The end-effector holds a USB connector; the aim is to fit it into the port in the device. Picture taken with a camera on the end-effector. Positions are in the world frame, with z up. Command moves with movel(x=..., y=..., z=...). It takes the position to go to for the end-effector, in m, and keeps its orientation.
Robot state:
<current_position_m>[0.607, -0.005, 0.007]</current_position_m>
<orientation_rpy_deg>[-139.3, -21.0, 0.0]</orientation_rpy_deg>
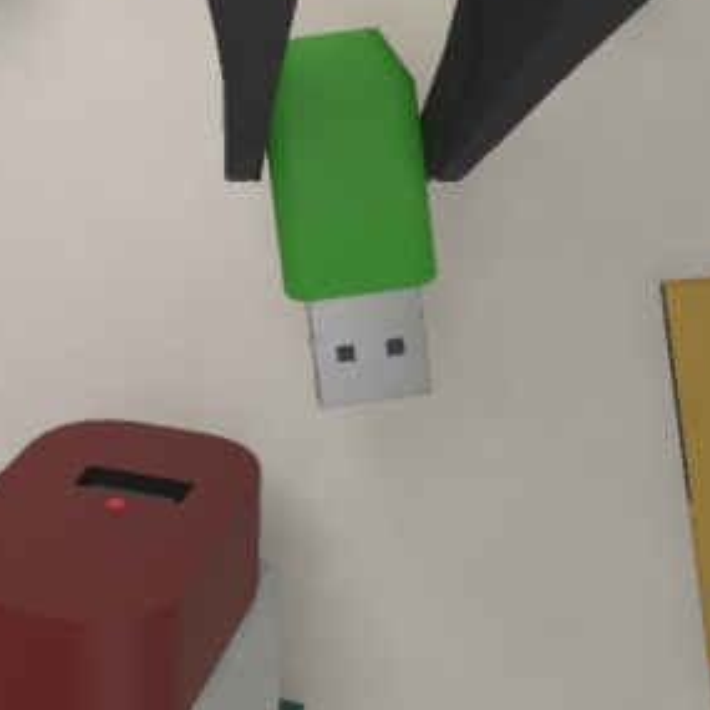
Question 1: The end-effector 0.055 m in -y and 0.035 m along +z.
movel(x=0.607, y=-0.060, z=0.042)
